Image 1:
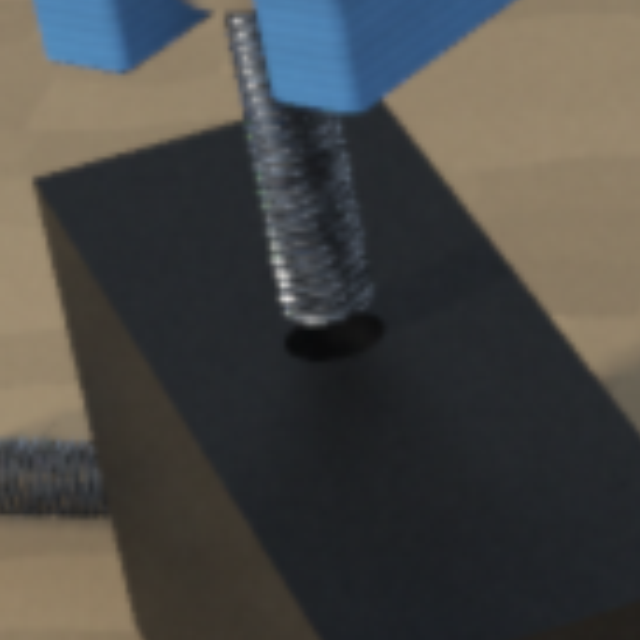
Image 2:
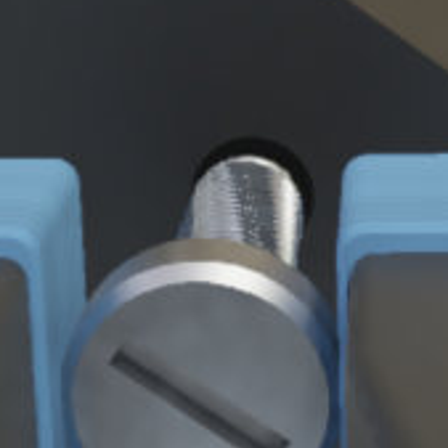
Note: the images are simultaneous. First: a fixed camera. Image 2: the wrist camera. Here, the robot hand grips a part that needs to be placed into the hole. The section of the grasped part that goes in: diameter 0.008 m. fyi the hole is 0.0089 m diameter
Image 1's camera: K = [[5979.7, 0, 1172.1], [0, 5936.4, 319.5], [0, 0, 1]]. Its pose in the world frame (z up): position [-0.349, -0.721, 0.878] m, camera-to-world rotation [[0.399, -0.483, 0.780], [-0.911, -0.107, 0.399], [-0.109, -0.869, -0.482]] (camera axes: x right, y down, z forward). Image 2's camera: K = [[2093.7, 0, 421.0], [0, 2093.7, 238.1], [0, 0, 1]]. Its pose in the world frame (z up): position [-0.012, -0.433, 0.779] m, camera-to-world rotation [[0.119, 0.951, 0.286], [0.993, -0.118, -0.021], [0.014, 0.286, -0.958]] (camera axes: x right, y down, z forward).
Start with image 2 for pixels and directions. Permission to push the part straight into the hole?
Yes. It's lined up and straight, so push it straight in.
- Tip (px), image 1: [329, 304]
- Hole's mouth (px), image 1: [334, 335]
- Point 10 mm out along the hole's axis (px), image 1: [314, 235]
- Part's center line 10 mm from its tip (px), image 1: [309, 203]
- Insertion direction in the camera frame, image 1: [0.11, 0.87, 0.48]
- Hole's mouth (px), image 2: [252, 196]
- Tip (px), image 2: [247, 209]
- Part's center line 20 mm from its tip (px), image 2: [225, 299]
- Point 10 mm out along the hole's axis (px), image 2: [242, 236]
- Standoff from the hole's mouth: 0.3 cm
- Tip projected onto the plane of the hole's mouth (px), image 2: [250, 197]
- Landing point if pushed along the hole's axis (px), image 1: [336, 336]
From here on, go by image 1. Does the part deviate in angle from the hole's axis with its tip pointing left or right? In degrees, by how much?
0°
